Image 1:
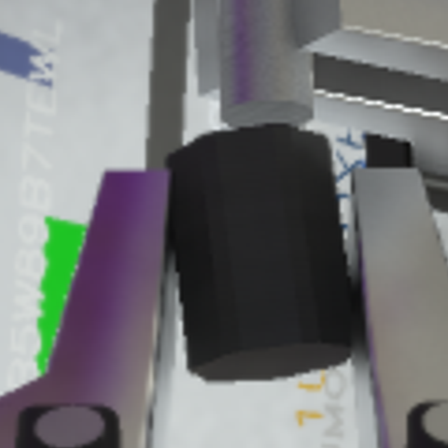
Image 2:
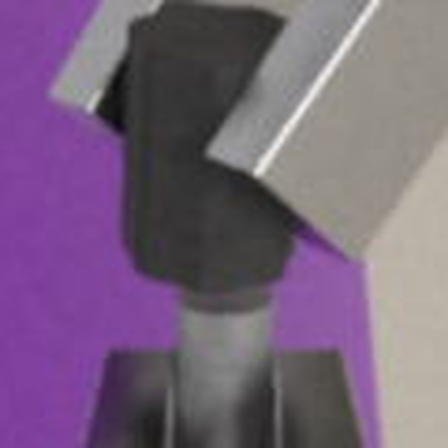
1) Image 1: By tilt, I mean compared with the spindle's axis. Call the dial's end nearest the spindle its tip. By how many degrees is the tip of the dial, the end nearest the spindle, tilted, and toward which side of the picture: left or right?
5° to the left

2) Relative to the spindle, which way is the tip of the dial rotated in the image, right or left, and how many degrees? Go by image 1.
Left, 5 degrees

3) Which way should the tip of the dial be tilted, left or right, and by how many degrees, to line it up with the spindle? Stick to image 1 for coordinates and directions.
Right, 5 degrees

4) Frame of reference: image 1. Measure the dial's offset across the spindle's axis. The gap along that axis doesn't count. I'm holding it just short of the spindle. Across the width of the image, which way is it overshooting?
To the left.

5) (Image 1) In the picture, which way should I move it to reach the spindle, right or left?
right

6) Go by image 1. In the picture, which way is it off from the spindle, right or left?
left
